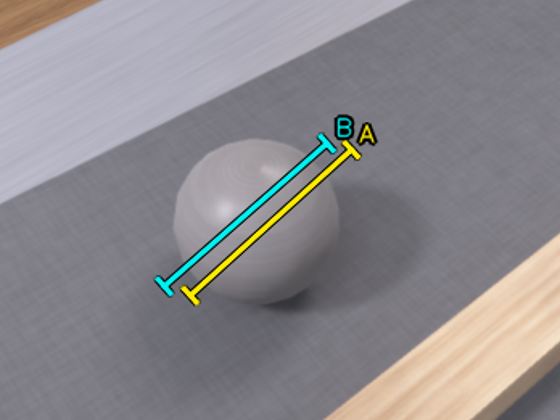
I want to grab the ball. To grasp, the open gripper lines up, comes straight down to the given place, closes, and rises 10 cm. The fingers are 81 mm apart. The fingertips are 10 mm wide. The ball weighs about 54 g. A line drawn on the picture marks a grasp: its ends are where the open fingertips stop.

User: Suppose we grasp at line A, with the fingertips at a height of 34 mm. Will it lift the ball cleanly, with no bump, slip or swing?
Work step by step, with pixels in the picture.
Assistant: Open fingertips: (190, 295) and (351, 149)
Way in: clear.
The fingers overlap it by 21 mm from their tips.
Width at the pads: 53 mm
Once gripped, the pads press on it about 15° from head-on.
Weight: about 54 g
Center of mass: (257, 221), 7 mm horizontally from the middle of where it's gripped
The pads can hold that.
Answer: Yes
